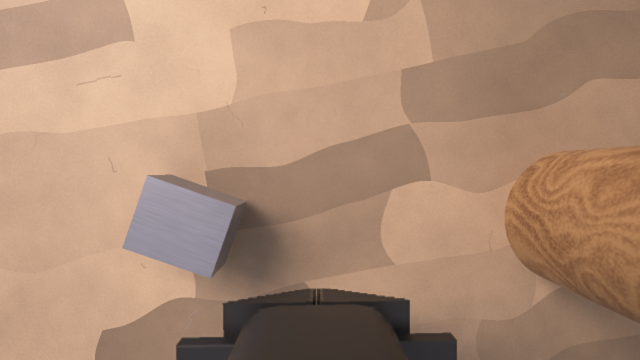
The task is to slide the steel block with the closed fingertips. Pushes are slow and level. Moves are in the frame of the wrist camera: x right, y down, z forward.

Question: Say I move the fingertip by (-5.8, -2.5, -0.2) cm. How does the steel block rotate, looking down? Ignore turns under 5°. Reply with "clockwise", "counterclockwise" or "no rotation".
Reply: clockwise

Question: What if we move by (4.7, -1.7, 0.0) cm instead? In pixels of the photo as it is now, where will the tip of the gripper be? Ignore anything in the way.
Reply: (419, 260)
